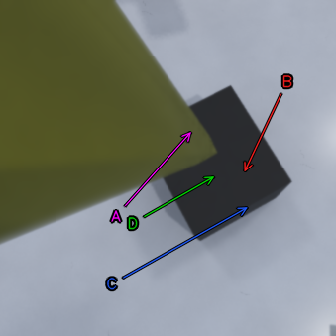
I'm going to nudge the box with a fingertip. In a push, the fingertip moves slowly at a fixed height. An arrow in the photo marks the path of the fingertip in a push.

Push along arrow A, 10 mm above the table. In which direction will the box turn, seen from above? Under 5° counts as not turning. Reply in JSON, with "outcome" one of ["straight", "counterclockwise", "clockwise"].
{"outcome": "clockwise"}
